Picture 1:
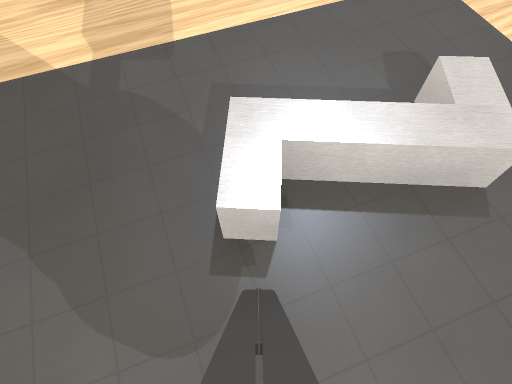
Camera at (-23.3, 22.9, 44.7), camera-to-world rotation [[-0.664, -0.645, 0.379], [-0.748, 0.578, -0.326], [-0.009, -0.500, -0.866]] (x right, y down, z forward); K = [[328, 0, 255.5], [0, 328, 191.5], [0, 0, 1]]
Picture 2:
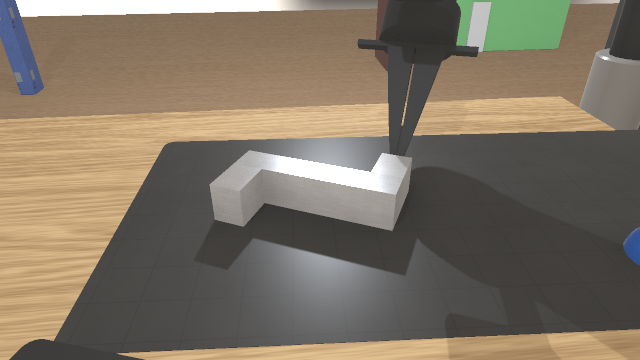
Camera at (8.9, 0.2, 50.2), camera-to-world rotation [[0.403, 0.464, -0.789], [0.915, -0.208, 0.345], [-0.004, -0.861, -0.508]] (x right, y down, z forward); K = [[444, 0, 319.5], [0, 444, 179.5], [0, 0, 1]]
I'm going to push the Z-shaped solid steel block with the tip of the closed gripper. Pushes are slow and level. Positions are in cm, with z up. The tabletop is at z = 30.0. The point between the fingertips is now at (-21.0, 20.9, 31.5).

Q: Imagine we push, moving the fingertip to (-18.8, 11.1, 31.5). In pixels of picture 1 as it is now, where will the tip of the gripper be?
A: (371, 130)

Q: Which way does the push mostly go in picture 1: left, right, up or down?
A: up

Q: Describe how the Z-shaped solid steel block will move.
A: It slides along with almost no turn.

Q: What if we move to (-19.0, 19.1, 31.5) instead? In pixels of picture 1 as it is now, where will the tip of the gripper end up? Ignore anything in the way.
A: (257, 228)
